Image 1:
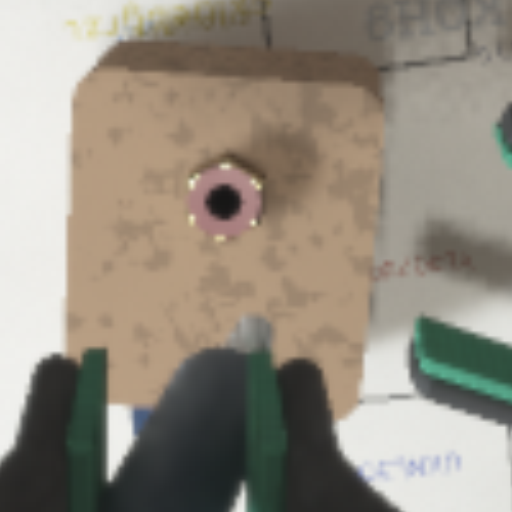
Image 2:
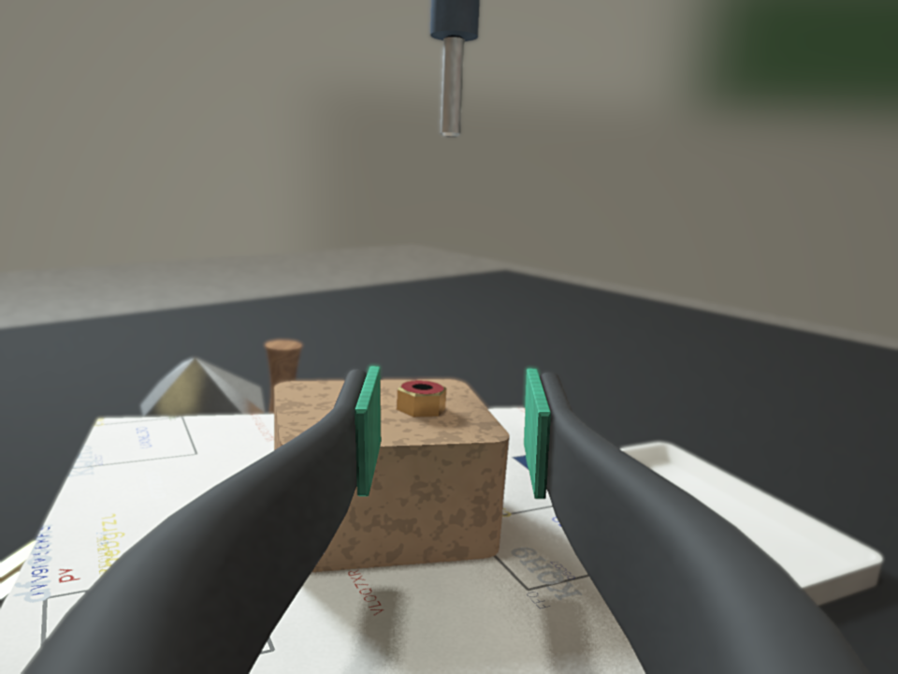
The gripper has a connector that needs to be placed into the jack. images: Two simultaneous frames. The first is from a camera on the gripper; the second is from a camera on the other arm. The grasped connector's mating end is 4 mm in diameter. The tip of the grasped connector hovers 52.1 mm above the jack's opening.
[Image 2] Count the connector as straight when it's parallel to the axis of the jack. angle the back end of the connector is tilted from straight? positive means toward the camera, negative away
-5°
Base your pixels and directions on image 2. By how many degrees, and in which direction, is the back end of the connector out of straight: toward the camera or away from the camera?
5°, away from the camera
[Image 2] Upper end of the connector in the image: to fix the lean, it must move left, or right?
right
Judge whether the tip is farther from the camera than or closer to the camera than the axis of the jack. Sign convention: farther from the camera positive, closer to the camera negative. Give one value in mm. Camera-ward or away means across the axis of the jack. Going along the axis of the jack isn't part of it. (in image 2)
-6.6
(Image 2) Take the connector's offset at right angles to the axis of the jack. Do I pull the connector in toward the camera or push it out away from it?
Push it out away from the camera, 6.6 mm.
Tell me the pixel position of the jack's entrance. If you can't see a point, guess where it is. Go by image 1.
[223, 202]
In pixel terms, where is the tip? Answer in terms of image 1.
[255, 332]
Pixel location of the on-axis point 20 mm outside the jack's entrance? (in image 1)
[210, 244]
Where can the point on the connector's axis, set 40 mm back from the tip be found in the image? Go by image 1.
[169, 501]
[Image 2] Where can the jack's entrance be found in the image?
[422, 387]
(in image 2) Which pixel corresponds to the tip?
[450, 136]
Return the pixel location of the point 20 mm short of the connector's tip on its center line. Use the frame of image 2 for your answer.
[454, 25]
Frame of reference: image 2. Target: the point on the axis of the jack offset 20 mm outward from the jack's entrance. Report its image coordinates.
[428, 295]
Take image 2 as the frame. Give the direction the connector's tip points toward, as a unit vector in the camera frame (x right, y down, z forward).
[-0.04, 0.99, 0.16]
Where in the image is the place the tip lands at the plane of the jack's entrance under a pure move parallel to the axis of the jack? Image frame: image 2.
[432, 397]
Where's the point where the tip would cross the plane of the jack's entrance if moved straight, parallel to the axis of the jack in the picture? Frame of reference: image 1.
[279, 201]
